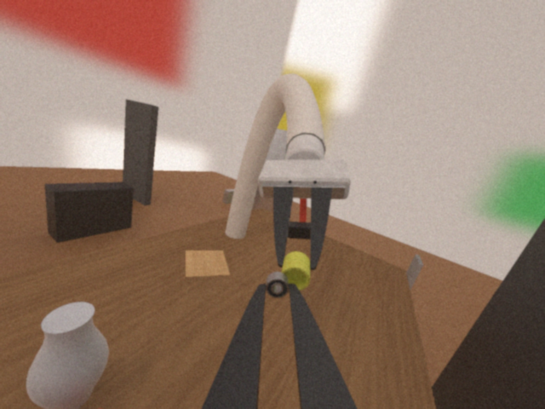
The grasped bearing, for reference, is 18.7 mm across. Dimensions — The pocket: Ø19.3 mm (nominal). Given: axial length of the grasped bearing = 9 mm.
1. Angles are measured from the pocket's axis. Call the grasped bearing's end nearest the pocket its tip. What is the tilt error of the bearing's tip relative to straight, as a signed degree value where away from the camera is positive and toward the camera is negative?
+7°
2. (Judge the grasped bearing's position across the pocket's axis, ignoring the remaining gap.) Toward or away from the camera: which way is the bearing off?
Away from the camera
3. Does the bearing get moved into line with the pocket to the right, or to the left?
right
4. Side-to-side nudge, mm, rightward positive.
14.7 mm
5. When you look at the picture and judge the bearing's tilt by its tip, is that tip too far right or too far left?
The tip is too far left.
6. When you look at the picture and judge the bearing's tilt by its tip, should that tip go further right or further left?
The tip should go further right.
